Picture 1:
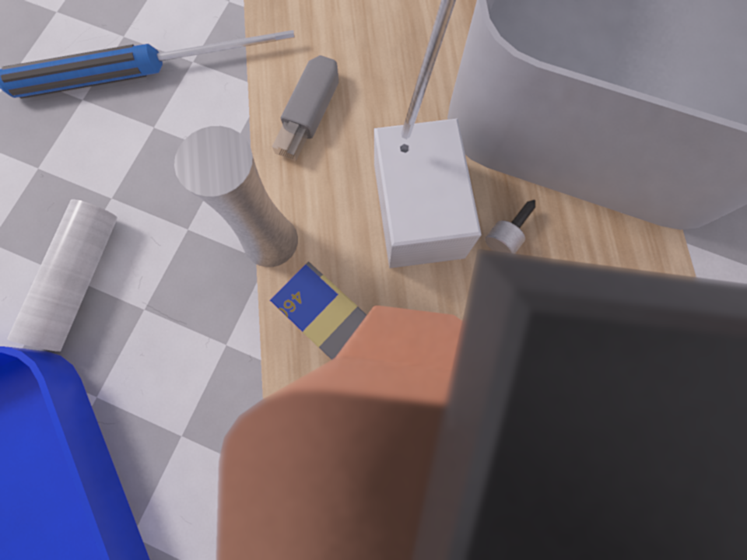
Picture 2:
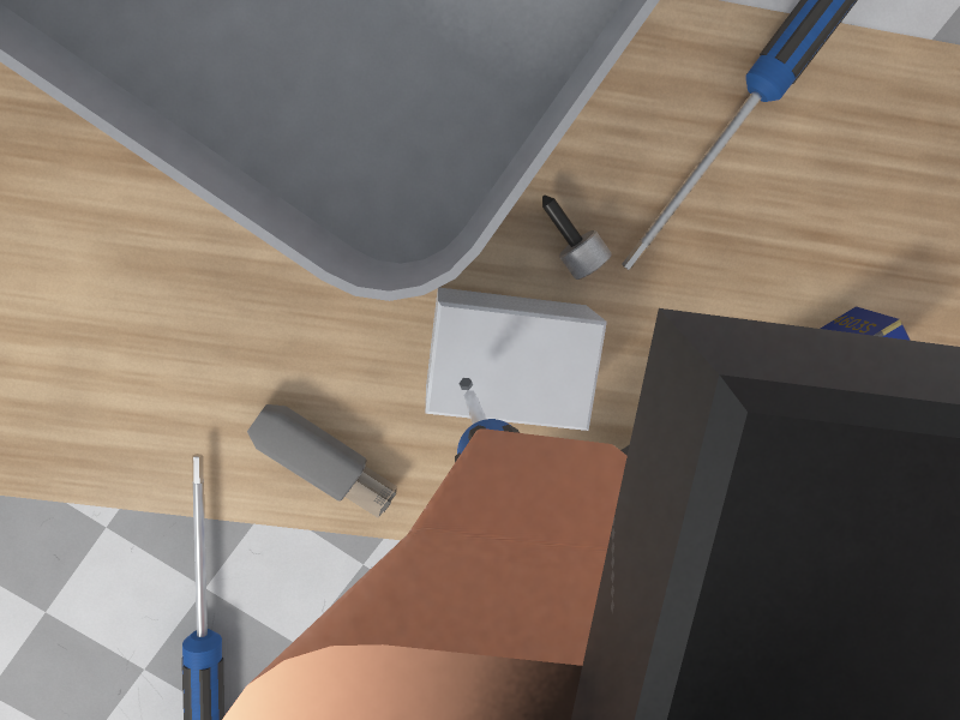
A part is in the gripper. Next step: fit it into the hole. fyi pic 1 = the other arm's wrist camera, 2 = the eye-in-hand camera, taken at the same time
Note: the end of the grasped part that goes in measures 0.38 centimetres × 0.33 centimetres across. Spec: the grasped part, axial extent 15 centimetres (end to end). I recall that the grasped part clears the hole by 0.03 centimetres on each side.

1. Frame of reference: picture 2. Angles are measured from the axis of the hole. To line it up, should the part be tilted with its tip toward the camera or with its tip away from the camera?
Tilt it 6° with its tip toward the camera.

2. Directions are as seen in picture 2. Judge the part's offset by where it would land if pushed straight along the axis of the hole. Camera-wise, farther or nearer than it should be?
Farther

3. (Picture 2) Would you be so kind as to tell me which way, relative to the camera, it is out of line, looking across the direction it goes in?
Away from the camera

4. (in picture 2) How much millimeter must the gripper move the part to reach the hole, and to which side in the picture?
0.6 mm to the left

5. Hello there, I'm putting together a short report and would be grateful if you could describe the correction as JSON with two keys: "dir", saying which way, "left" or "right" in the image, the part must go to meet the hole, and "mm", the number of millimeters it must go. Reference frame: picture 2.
{"dir": "left", "mm": 0.6}

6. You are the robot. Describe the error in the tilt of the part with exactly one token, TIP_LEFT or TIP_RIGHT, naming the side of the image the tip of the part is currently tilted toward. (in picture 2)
TIP_LEFT

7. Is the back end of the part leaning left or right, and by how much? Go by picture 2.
Right, 2°

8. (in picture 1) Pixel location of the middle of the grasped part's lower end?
(405, 135)

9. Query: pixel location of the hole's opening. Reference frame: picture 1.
(404, 148)

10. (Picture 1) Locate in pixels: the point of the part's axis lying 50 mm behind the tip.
(436, 37)

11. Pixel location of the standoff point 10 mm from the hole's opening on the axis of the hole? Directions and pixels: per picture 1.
(406, 135)

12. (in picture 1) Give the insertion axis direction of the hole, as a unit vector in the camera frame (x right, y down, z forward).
[0.00, 0.24, 0.97]

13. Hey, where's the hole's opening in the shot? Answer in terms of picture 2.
(466, 384)

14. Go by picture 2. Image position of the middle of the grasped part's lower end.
(470, 395)

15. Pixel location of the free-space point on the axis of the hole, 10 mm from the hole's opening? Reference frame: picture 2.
(467, 392)

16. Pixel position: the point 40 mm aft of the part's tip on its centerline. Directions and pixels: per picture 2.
(479, 420)

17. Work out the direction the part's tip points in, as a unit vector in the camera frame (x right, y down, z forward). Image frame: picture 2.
[-0.07, -0.11, 0.99]

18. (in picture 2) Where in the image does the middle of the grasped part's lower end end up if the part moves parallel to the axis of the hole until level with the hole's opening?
(468, 386)

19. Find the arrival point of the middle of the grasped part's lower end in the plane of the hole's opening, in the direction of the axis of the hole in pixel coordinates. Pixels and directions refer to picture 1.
(403, 150)

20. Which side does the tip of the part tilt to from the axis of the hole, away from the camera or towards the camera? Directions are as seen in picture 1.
Towards
